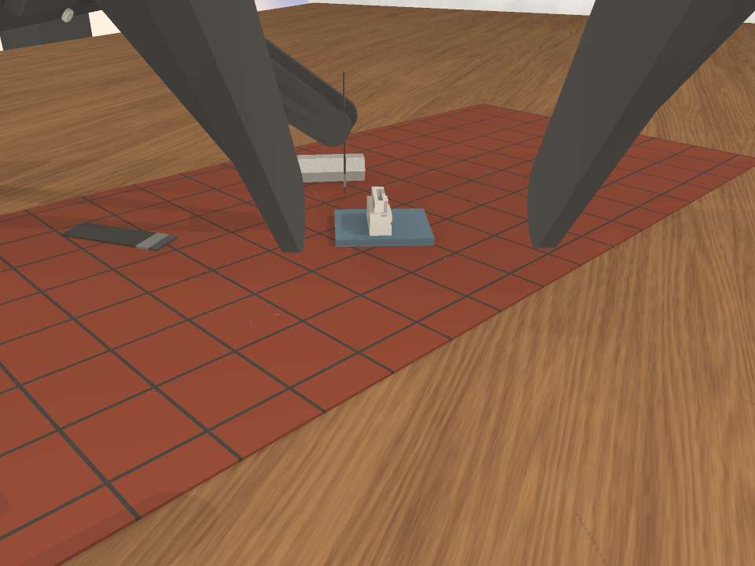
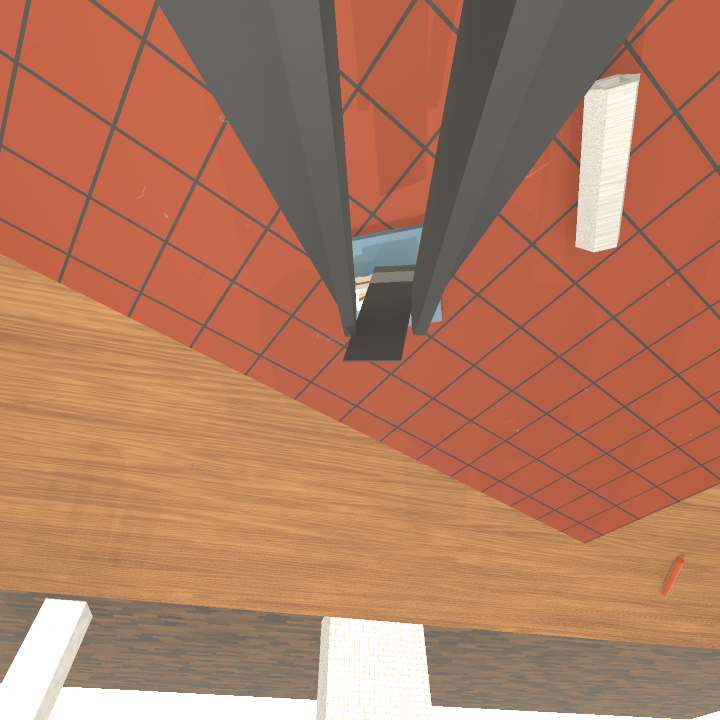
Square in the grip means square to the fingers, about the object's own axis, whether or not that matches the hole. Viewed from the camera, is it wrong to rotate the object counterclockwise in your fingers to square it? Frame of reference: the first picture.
Yes
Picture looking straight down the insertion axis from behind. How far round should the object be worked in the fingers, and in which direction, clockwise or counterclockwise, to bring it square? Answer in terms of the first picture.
8° clockwise
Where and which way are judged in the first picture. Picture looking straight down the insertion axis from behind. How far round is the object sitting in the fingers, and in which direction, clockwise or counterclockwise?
8° counterclockwise
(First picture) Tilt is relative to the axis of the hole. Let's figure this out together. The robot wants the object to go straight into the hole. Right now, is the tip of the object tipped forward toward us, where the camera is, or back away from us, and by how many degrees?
Back away from us, 12 degrees.
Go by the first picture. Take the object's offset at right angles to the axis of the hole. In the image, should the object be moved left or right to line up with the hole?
Right
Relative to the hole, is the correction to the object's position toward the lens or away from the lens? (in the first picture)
Toward the lens
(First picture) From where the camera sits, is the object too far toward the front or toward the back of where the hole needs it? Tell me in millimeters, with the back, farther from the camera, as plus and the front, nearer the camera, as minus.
+4.9 mm
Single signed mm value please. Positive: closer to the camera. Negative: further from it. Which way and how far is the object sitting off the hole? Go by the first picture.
-4.9
